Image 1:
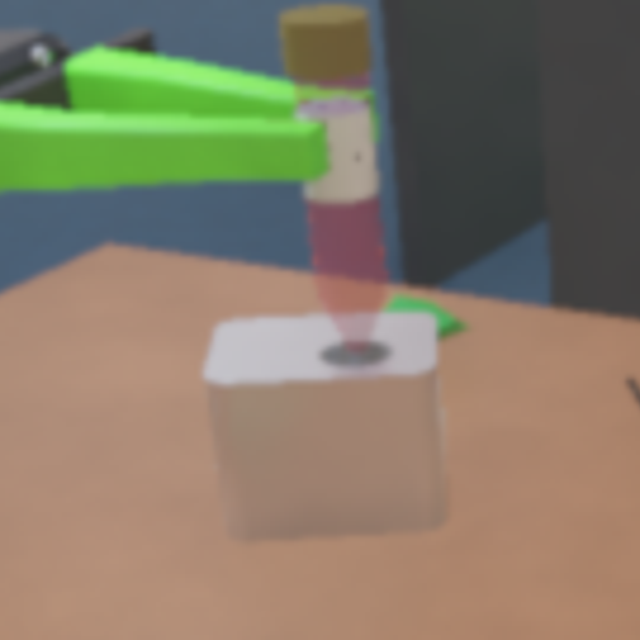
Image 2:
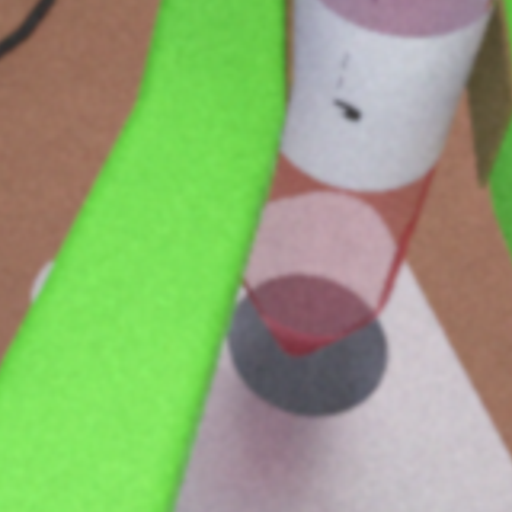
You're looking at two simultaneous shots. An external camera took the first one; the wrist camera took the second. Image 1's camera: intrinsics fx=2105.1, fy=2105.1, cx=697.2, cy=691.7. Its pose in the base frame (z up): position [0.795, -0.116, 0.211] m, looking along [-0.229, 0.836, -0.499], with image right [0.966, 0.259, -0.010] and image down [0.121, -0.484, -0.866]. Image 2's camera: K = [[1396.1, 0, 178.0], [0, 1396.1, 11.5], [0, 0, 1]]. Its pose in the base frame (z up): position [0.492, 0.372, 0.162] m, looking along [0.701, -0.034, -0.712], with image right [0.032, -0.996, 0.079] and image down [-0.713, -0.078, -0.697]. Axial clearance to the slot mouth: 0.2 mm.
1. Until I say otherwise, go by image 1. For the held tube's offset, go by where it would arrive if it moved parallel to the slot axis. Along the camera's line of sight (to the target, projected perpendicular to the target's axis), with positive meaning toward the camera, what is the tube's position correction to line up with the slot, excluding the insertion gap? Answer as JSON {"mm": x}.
{"mm": 1}
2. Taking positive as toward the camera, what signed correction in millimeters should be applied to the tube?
+1 mm
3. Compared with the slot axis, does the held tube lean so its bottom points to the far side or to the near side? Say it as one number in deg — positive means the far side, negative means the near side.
-0.2
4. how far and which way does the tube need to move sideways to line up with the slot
1 mm left
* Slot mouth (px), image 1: (356, 353)
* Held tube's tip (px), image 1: (358, 351)
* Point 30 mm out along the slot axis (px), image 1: (345, 238)
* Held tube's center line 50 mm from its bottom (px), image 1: (337, 155)
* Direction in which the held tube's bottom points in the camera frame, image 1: [0.02, 0.87, 0.50]
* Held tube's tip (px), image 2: (296, 340)
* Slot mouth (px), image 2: (307, 342)
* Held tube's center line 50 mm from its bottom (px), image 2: (372, 54)
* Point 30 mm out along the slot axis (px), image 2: (350, 186)
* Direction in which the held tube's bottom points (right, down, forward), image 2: [-0.08, 0.69, 0.72]
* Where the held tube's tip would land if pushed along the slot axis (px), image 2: (295, 341)
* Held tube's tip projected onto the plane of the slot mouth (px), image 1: (358, 351)
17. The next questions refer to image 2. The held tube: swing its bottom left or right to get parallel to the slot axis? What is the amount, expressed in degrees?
Right, 0.2°
